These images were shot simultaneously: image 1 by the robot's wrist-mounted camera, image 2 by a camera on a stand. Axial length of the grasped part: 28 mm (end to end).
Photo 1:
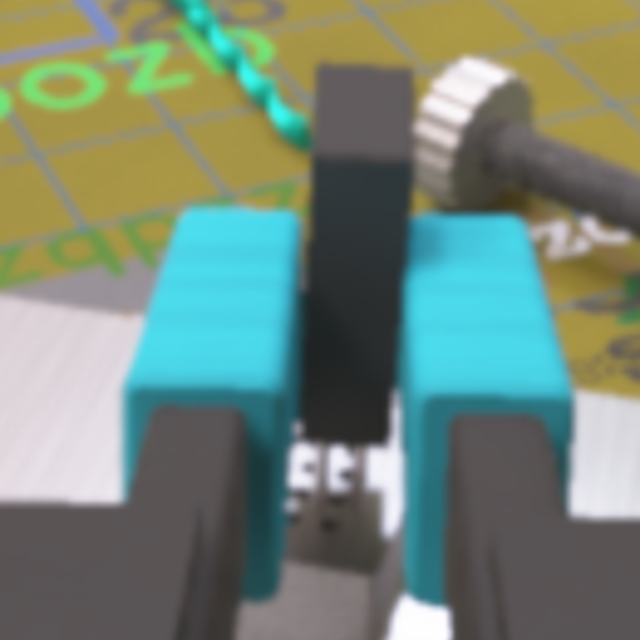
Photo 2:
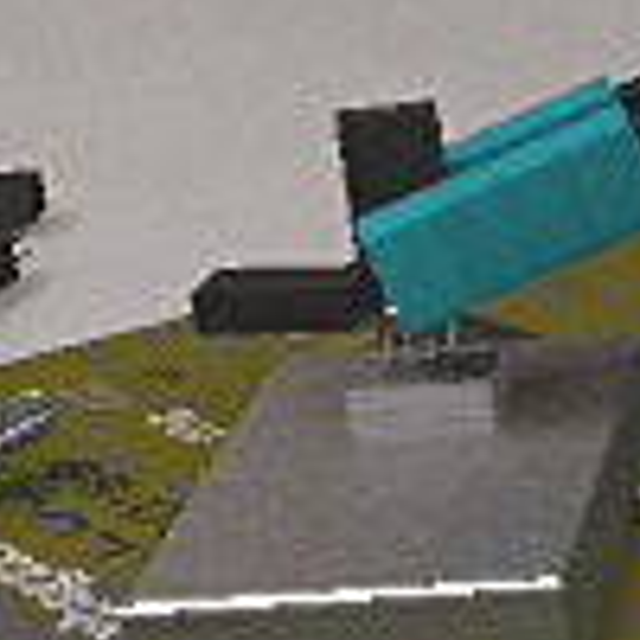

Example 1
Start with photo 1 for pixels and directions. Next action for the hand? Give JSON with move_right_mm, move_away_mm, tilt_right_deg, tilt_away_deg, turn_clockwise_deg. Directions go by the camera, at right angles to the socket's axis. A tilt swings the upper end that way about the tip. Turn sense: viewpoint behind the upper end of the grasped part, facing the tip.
{"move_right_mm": -1.1, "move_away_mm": 0.0, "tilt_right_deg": -2, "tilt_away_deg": 0, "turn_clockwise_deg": 13}
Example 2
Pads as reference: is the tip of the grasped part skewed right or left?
Left
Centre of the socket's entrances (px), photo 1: (323, 483)
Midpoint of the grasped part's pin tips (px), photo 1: (340, 469)
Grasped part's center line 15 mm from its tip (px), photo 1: (352, 289)
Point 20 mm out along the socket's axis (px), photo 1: (328, 239)
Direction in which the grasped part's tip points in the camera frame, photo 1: [-0.05, 0.82, 0.57]
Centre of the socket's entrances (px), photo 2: (424, 369)
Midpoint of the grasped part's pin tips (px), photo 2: (422, 356)
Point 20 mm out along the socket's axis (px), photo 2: (399, 198)
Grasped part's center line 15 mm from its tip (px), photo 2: (402, 227)
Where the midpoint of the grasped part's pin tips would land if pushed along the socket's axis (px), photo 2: (423, 366)
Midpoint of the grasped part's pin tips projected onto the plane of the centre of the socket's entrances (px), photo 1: (339, 483)
